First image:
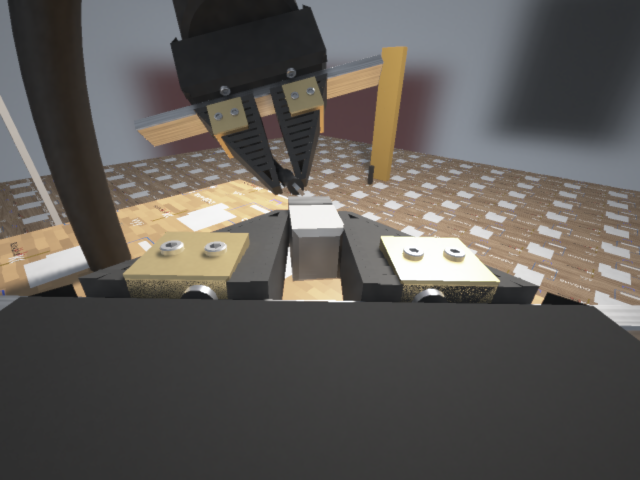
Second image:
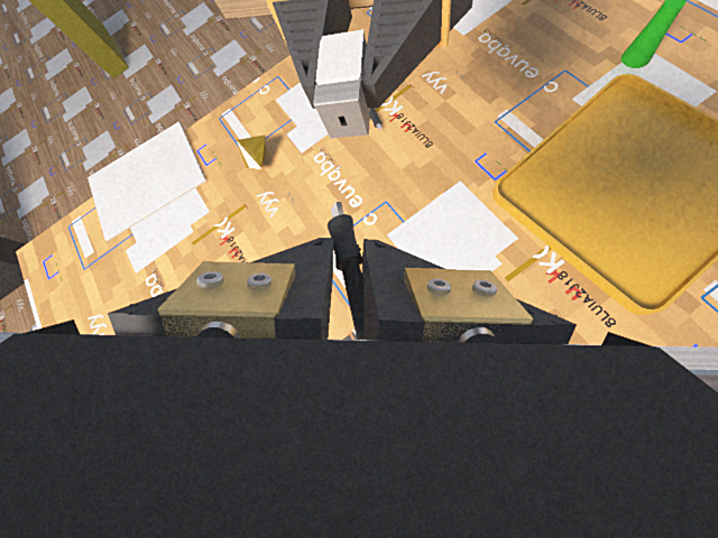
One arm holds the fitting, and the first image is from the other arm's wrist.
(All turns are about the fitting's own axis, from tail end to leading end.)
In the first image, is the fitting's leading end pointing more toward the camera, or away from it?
toward
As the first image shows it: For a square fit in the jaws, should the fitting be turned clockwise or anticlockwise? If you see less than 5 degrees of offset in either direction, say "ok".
clockwise
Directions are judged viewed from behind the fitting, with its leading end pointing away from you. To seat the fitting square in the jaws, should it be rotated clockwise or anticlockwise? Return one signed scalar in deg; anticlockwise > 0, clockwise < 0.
22
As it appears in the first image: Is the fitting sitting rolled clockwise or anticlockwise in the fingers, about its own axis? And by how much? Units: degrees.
anticlockwise, 22 degrees
